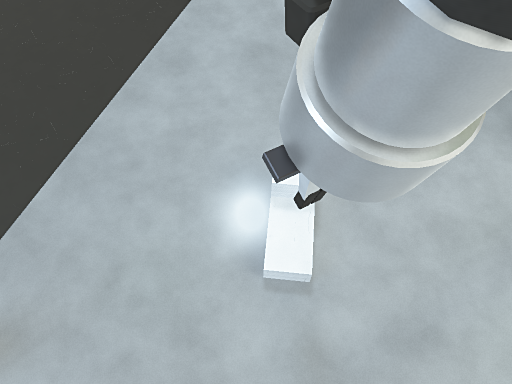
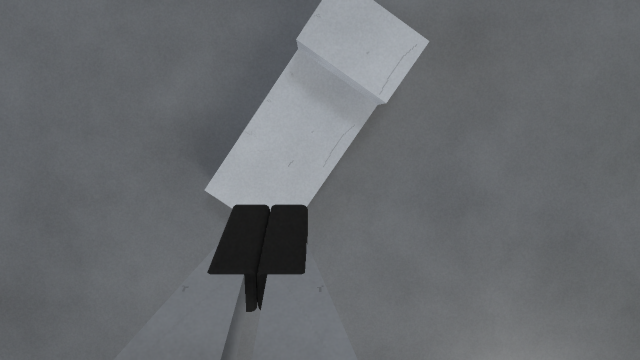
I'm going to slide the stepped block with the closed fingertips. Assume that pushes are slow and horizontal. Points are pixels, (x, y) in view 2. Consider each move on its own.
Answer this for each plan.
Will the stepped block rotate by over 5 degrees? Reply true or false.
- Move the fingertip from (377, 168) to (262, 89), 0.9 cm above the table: true
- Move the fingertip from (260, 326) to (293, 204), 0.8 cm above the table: false
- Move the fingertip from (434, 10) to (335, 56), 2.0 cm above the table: true
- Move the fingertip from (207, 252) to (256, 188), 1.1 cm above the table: false
